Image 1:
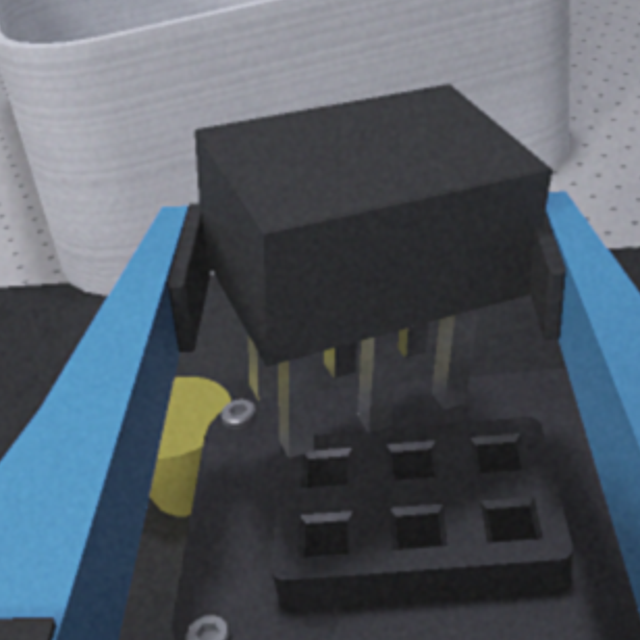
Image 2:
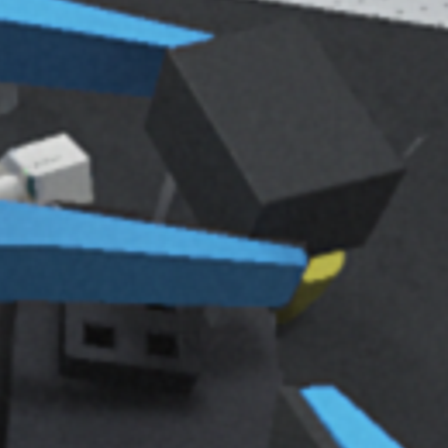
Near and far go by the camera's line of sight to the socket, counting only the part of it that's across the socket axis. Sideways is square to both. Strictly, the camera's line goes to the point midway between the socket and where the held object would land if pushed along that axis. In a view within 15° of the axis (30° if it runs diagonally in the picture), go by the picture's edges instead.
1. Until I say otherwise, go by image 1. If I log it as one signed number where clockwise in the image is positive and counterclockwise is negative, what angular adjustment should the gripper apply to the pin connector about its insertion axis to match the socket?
24°

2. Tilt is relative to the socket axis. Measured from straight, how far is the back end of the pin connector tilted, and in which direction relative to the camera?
4°, toward the camera

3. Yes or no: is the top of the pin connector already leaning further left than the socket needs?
no

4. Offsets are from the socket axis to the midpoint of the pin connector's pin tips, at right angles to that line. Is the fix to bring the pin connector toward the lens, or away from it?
Toward the lens, 16 mm.

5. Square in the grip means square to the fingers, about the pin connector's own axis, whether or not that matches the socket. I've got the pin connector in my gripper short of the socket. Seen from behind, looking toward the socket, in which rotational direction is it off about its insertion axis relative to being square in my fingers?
Counter-clockwise

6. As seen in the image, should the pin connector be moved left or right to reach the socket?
Right

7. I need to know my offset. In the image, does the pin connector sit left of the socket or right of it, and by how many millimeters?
Left of it, 6 mm

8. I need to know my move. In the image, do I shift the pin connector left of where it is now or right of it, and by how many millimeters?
Right of it, 6 mm
